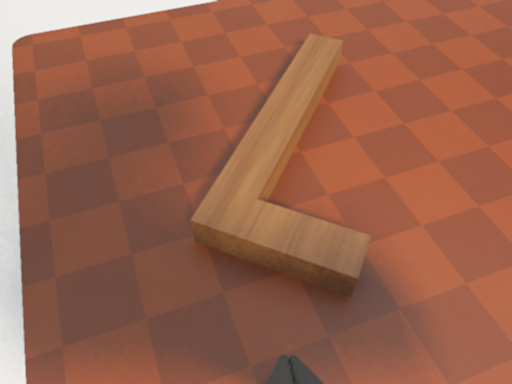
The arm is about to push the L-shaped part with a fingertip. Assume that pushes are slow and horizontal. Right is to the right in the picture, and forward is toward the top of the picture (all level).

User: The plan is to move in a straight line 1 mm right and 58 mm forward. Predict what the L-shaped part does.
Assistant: It slides along with almost no turn.

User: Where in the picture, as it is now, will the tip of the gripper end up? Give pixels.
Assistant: (285, 229)

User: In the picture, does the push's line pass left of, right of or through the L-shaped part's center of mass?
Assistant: Through it
